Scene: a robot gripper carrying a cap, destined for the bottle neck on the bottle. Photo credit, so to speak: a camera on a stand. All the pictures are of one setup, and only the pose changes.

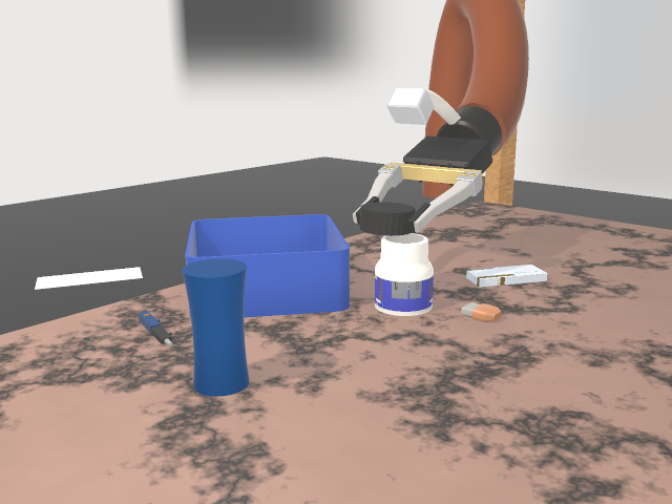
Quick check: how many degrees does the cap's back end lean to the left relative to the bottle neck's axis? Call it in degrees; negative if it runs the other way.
-2
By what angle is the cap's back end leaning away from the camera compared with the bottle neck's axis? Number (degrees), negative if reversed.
1

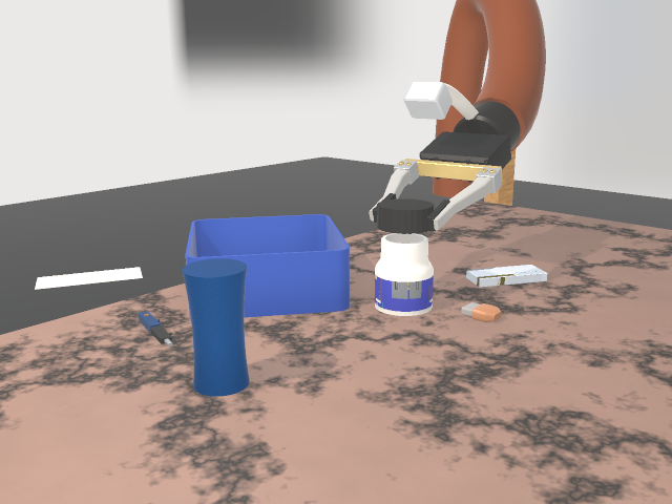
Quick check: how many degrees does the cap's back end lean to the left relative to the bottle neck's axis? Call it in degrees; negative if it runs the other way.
0
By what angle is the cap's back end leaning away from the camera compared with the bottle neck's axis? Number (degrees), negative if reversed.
0

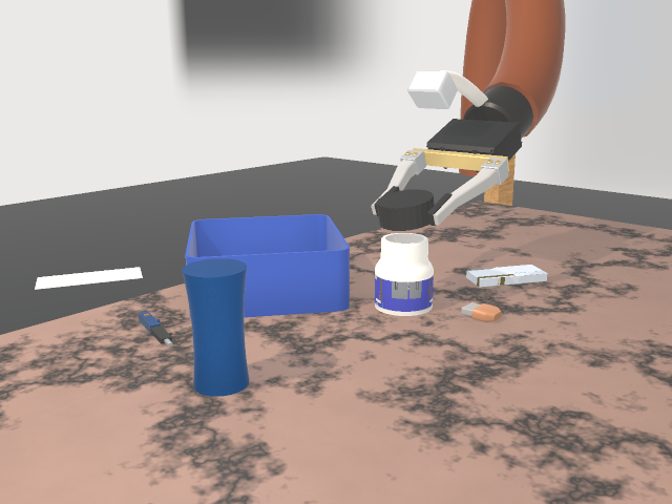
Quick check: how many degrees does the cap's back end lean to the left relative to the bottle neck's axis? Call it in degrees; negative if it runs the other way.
8
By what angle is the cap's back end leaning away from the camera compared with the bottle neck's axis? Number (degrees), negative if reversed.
-7

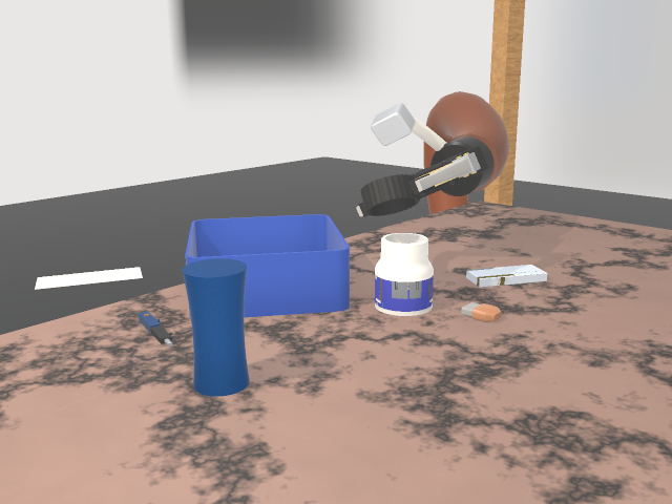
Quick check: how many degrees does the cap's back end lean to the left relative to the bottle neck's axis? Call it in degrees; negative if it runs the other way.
14
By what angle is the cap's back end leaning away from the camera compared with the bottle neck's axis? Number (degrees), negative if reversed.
28

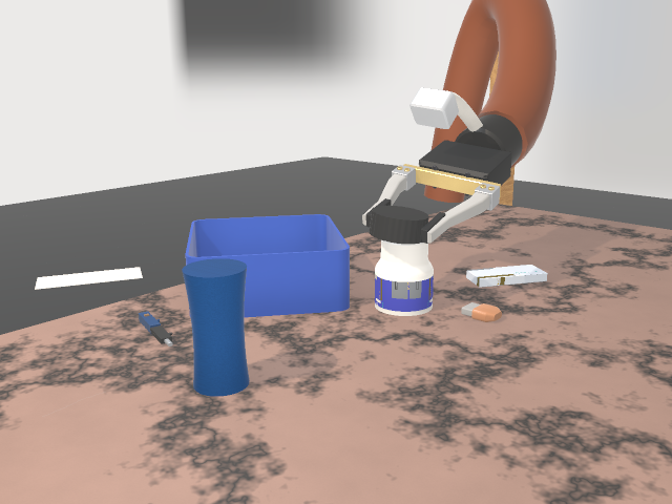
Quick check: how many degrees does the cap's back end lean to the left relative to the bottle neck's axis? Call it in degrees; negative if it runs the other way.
-7
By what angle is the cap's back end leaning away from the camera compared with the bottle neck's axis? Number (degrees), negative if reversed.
-1

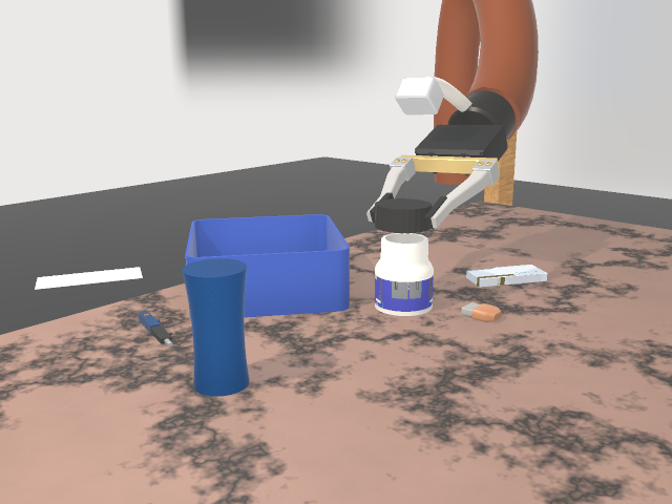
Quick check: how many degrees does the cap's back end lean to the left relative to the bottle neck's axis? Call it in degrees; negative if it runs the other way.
0
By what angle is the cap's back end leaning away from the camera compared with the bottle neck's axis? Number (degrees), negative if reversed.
1

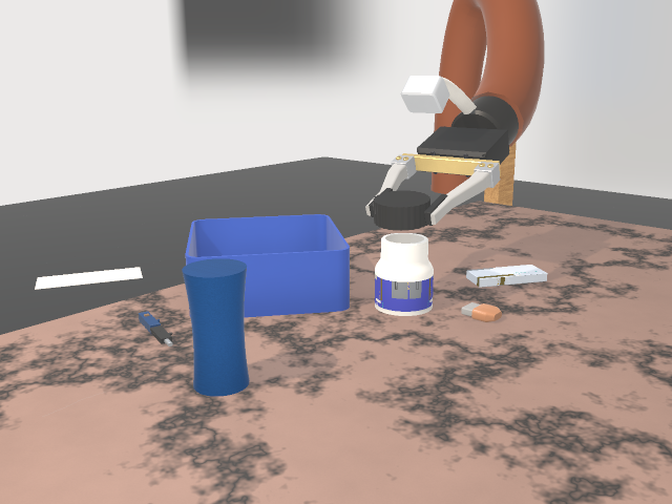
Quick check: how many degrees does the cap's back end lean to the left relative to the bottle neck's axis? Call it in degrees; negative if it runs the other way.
2
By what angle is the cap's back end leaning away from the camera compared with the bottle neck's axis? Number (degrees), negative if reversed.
-6

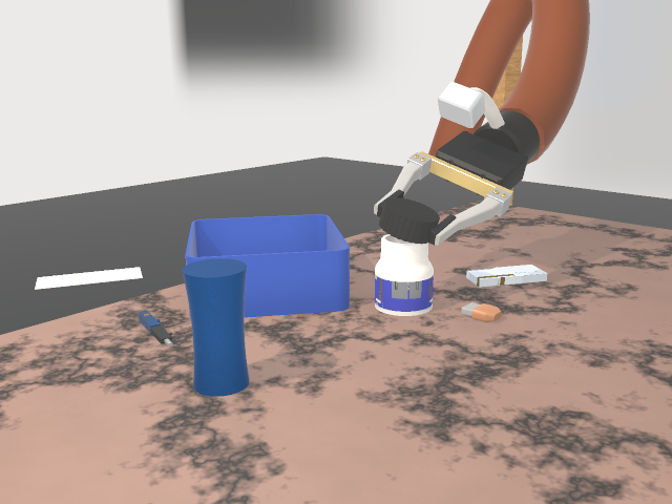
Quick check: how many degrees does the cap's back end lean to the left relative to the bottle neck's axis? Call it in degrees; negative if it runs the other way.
-16
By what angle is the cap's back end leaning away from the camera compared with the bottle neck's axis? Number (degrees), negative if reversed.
-8
